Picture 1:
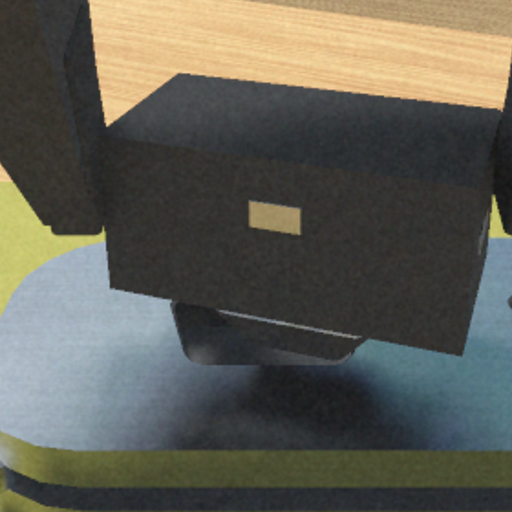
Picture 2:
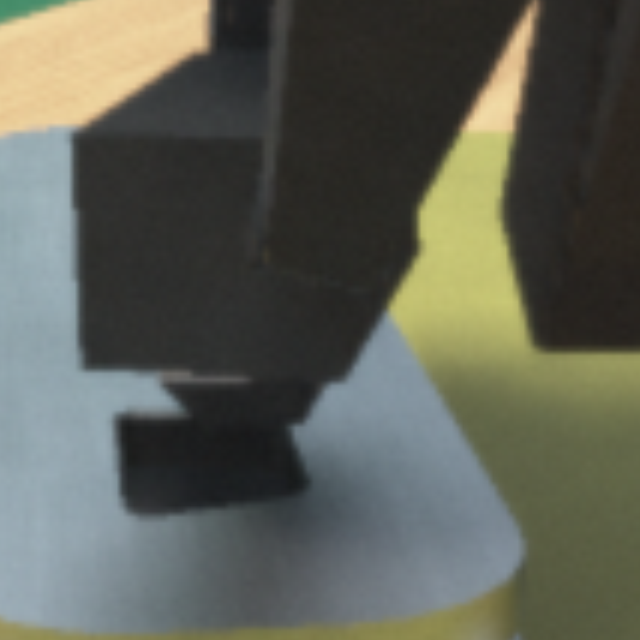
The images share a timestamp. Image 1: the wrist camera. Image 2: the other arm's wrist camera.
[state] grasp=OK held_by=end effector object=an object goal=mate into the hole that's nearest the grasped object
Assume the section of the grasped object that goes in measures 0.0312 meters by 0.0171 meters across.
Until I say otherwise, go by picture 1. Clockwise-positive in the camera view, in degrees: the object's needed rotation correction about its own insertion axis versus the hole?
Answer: -18°
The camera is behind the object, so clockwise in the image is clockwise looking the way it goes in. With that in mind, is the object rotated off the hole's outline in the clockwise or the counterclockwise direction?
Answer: It's rotated off in the clockwise direction.
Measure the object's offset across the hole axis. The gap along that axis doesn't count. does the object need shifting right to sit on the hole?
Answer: no
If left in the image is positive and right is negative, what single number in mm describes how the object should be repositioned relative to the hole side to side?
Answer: +5.3 mm
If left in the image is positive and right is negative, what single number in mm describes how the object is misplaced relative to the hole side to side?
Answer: -5.3 mm
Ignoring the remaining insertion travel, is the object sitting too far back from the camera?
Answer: No.
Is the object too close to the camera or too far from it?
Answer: Too close
